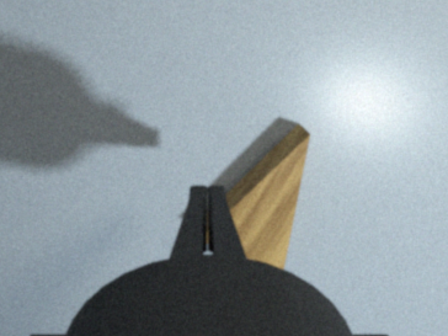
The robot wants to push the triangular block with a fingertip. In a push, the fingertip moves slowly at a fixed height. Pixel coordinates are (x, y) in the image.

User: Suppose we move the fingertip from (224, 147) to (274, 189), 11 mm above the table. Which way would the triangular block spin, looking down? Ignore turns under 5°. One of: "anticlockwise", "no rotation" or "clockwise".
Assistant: clockwise
